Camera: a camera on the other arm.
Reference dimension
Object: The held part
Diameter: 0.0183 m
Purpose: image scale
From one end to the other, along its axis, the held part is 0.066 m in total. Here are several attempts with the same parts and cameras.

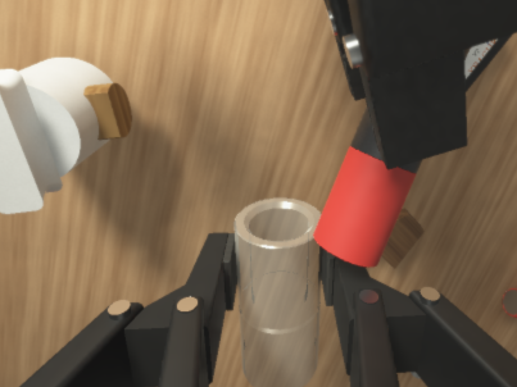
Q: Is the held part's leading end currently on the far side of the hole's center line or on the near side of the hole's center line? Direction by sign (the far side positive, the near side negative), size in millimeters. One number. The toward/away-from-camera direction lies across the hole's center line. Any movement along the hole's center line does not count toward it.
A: -19.2
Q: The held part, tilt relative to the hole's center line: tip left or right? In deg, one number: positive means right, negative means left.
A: -21
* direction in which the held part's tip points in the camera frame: [-0.38, 0.92, 0.06]

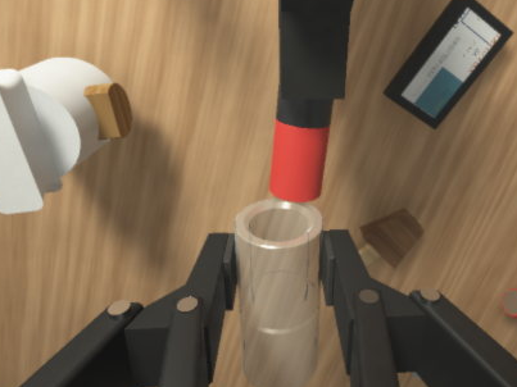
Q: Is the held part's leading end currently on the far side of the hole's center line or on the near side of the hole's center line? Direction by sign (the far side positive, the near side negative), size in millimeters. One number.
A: 14.7
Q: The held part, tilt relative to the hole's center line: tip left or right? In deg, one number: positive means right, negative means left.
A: -6
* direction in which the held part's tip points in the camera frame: [-0.11, 0.95, 0.28]

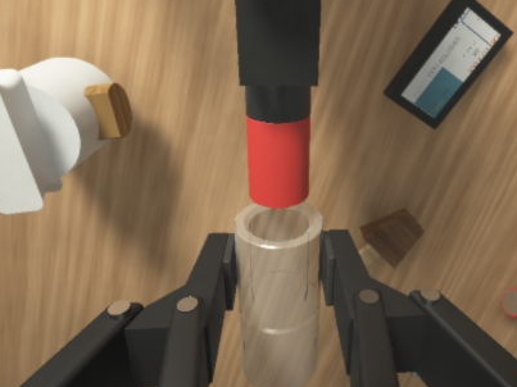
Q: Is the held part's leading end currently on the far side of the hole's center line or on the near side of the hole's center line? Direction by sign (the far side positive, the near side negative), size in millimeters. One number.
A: 0.0
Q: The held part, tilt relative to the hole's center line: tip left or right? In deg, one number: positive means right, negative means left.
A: 0
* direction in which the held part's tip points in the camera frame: [-0.02, 0.94, 0.34]

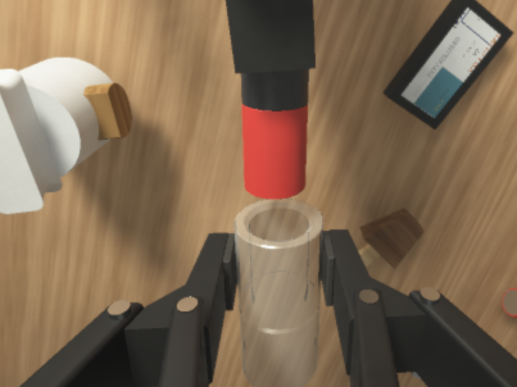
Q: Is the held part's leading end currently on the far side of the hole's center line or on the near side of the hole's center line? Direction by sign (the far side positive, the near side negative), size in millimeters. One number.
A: -1.3
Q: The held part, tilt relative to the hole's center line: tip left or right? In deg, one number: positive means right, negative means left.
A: -1
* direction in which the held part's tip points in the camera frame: [-0.03, 0.94, 0.34]

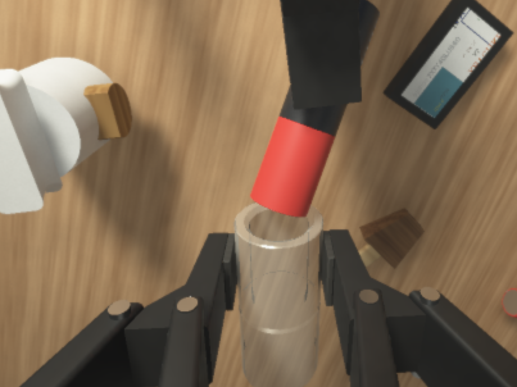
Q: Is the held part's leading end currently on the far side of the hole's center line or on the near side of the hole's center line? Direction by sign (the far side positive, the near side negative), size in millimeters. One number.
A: -2.2
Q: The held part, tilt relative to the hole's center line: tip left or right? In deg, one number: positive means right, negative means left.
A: -20
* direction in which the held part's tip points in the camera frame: [-0.34, 0.94, 0.00]

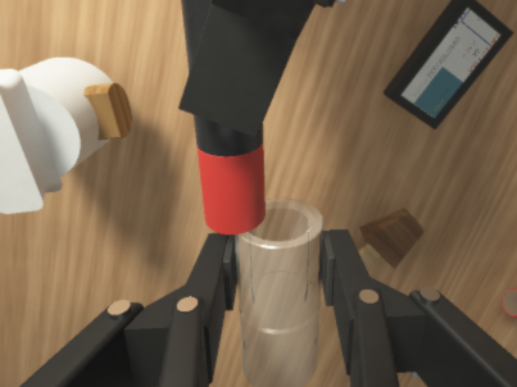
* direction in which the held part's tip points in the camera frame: [-0.03, 0.91, 0.42]

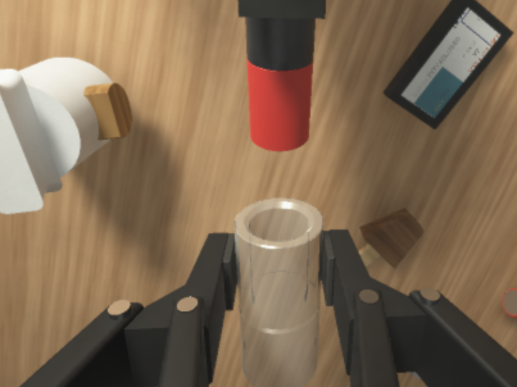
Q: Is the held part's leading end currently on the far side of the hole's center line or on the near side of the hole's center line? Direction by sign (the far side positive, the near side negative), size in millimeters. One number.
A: 8.3
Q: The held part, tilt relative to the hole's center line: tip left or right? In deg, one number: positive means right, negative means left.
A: -1
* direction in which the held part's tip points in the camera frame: [-0.05, 0.84, 0.55]

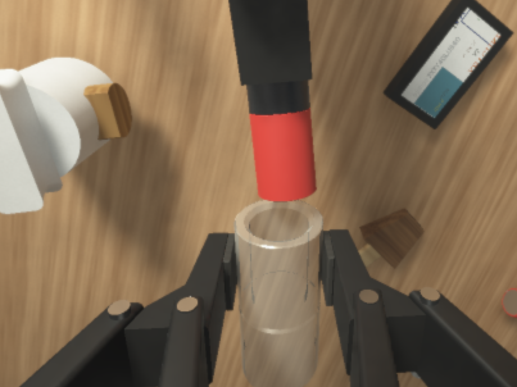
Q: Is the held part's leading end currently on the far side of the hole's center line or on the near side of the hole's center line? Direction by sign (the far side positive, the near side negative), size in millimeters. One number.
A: 1.9
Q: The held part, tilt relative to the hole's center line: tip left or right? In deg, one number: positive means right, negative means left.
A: 5
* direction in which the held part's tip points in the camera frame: [0.08, 0.98, 0.20]
